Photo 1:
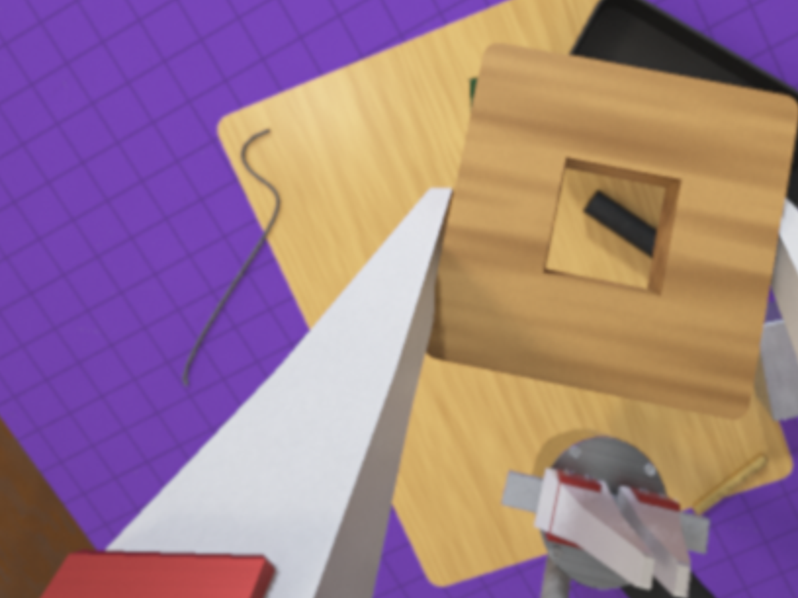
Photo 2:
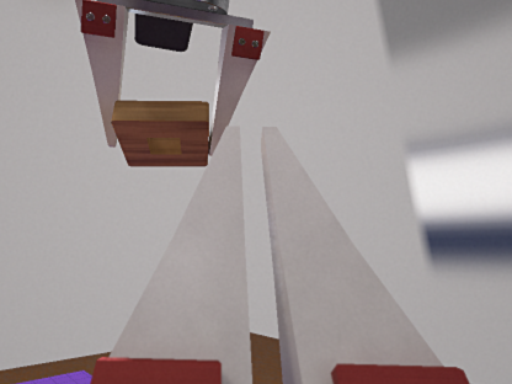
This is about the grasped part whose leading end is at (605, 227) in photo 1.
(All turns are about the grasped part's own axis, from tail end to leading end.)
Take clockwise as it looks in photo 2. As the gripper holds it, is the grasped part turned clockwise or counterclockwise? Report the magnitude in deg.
counterclockwise, 10.1 deg
